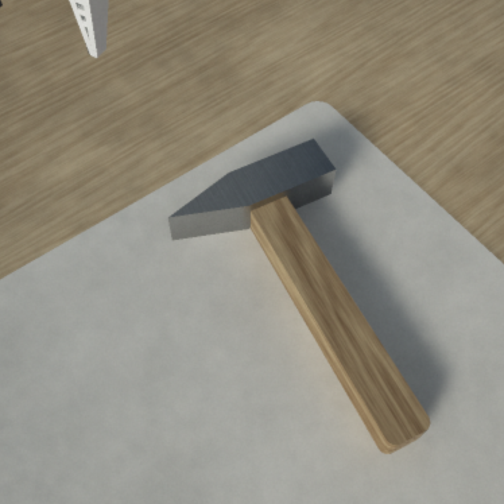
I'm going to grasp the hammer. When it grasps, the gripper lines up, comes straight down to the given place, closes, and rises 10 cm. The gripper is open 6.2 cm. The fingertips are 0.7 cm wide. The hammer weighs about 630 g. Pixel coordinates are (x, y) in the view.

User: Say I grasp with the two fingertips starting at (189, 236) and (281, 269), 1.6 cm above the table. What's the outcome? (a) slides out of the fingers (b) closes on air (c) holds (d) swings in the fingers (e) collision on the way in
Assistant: e
